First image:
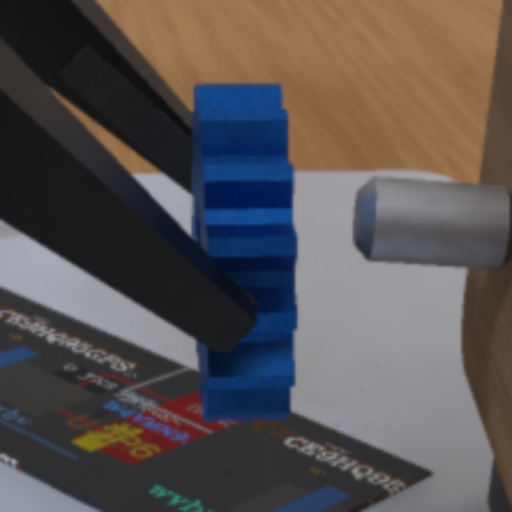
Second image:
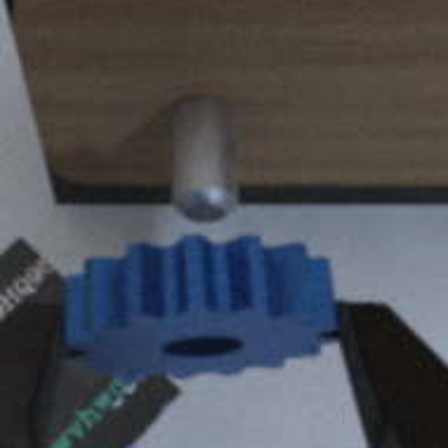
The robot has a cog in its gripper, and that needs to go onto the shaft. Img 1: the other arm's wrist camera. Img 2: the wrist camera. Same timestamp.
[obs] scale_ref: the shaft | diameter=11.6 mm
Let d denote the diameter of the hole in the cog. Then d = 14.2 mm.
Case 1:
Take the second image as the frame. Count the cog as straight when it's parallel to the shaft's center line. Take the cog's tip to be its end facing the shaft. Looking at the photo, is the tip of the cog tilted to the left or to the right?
To the left.
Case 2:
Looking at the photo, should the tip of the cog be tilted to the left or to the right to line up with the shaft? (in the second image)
To the right.
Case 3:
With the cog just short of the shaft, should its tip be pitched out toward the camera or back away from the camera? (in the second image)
Back away from the camera
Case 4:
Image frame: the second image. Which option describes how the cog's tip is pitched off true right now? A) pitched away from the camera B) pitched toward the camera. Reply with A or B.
B
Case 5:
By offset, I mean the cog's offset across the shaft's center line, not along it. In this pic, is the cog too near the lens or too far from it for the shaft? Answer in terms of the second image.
Too far
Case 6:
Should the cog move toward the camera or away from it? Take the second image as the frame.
toward
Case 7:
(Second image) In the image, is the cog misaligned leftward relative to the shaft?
Yes
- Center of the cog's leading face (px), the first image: (280, 252)
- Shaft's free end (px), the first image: (356, 217)
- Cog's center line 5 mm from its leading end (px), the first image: (244, 253)
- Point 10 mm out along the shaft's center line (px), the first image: (284, 212)
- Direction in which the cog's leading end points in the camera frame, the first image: [0.99, -0.03, 0.13]
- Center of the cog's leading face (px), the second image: (198, 281)
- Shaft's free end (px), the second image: (205, 213)
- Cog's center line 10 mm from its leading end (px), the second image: (202, 339)
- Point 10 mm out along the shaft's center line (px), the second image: (205, 267)
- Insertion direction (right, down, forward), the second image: [0.00, -0.81, 0.59]
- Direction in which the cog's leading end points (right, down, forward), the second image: [-0.06, -0.85, 0.53]
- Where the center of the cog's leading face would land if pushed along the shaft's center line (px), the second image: (198, 228)
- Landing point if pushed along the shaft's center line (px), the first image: (351, 257)
